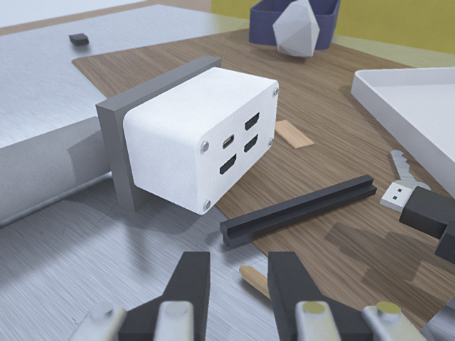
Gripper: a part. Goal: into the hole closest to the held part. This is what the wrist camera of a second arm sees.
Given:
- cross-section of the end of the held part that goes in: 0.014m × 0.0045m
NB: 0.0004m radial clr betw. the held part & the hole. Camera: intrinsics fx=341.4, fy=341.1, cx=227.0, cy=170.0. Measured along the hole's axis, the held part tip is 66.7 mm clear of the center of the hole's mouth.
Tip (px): [385, 193]
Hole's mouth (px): [251, 144]
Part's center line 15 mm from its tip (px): [423, 209]
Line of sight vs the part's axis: 84 degrees
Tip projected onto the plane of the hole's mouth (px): [247, 148]
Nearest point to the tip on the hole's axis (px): [387, 187]

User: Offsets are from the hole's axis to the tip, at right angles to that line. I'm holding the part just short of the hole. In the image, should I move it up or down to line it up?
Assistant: up

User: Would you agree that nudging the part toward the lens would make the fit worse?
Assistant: Yes

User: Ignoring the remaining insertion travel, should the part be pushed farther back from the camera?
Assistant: Yes.

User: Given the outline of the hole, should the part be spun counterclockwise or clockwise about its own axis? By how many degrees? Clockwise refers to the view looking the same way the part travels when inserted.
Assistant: 0 degrees

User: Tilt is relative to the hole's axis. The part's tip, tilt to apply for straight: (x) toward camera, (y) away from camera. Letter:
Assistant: x

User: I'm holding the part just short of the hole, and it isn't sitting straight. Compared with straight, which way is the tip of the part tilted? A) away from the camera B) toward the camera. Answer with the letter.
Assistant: A
